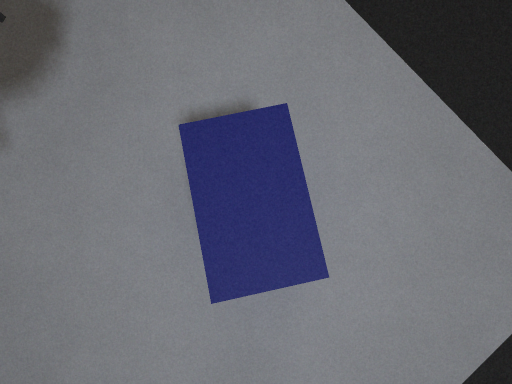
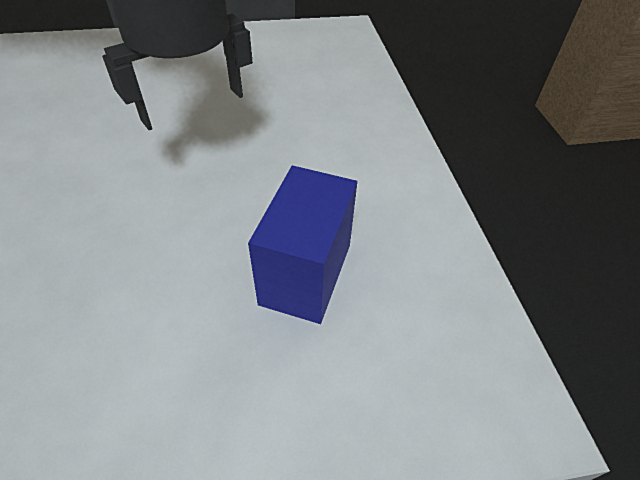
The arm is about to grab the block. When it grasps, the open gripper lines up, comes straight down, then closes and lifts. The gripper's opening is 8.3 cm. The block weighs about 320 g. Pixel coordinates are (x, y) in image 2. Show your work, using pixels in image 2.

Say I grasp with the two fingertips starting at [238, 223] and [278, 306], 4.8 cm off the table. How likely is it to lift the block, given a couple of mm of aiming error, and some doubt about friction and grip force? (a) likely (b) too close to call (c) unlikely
Way in: clear.
The fingers overlap it by 3.1 cm from their tips.
They meet a corner or a slope.
That's too steep for friction to hold.
Answer: c
